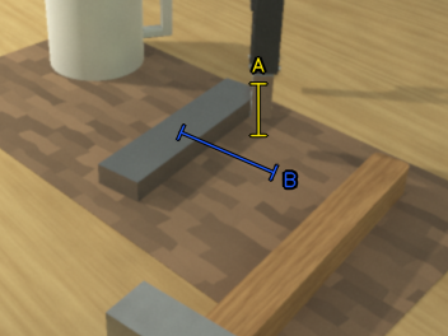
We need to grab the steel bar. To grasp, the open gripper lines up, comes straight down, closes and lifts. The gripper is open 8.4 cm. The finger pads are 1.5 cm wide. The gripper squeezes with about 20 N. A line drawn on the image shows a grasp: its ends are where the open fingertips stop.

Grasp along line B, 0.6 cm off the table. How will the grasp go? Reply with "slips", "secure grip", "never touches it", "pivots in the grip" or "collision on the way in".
collision on the way in
